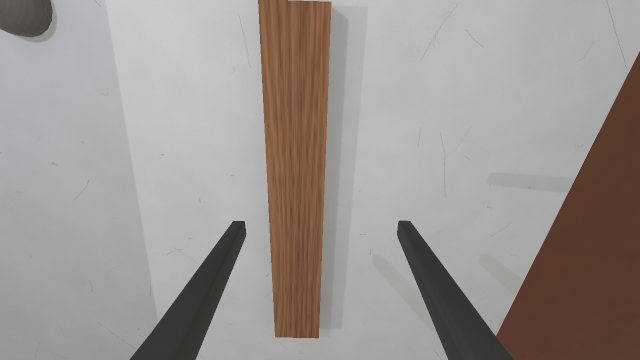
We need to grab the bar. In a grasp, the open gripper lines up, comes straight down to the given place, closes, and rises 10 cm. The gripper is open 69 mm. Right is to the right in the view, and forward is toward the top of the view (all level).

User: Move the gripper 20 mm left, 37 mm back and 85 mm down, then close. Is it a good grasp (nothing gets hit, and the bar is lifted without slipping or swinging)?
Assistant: Yes.
